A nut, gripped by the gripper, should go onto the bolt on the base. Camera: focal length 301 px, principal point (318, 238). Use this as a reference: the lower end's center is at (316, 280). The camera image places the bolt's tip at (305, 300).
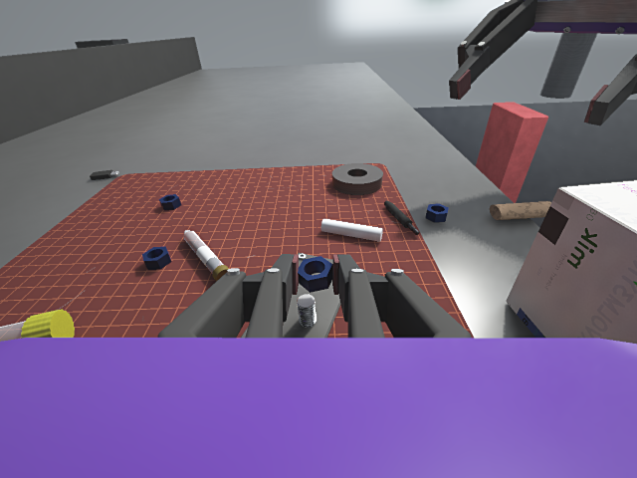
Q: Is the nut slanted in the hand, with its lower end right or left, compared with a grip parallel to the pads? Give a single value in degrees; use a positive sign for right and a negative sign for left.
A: 7.8
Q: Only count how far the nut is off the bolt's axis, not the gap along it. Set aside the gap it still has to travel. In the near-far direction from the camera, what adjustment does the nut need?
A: Move it nearer the camera.
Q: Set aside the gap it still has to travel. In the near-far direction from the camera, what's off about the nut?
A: It's too far from the camera.
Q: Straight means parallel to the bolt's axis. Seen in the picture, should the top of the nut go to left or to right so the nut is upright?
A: right
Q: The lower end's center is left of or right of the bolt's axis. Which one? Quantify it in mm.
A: Right, 6.3 mm
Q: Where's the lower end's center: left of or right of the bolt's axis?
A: Right
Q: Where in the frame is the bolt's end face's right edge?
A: (315, 299)
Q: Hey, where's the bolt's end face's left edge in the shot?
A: (296, 301)
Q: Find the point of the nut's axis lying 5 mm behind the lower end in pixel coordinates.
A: (315, 272)
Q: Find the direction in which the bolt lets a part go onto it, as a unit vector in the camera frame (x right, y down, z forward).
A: [0.04, 0.81, 0.58]
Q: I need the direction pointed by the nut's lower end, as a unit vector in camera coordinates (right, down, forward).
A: [0.13, 0.80, 0.58]
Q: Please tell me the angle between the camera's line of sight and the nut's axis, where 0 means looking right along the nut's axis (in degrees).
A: 46.8°
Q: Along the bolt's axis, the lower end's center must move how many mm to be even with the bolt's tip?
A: 11.4 mm
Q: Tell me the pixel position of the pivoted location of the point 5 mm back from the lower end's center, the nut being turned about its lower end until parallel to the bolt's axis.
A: (316, 272)
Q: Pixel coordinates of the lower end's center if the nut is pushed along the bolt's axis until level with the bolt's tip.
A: (317, 295)
